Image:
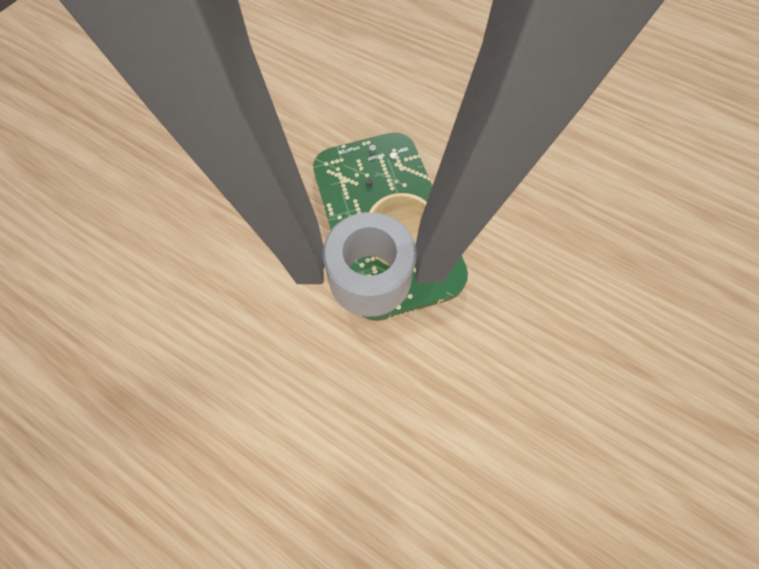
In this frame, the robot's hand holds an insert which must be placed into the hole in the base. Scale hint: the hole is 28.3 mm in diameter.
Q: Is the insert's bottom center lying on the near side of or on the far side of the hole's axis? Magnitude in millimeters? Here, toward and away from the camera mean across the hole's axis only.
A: 37.8 mm to the near side
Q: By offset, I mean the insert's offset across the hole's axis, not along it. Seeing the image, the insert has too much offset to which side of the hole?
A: The left
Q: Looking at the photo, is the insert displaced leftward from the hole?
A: Yes
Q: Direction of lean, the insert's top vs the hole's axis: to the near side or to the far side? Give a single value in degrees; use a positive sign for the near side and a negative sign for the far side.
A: -1
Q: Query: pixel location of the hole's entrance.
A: (402, 223)
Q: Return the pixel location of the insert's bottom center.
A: (370, 277)
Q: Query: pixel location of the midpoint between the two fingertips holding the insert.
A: (369, 265)
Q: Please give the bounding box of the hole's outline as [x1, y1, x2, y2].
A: [370, 196, 434, 252]
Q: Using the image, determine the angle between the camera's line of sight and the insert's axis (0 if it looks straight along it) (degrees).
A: 24
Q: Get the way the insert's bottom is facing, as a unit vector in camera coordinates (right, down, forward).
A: [-0.02, 0.39, 0.92]
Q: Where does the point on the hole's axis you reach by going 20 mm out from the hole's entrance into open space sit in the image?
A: (403, 197)
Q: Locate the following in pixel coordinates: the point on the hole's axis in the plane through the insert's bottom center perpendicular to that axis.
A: (404, 184)
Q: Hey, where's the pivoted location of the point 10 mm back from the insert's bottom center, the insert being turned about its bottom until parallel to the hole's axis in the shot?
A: (368, 265)
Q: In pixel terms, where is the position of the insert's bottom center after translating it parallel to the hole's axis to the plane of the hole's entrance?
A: (372, 304)
